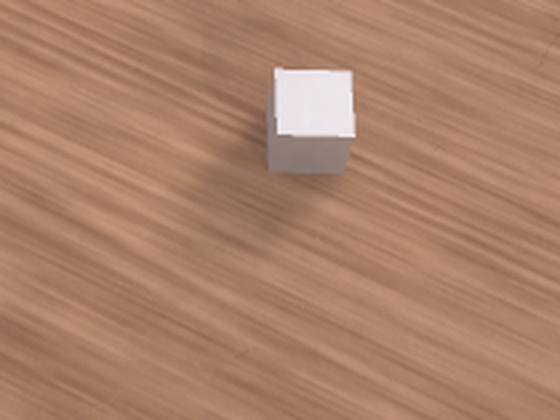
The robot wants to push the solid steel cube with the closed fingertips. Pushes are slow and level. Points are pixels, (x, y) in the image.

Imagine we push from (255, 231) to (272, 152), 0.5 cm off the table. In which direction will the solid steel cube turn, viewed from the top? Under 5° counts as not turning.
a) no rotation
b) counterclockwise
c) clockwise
c
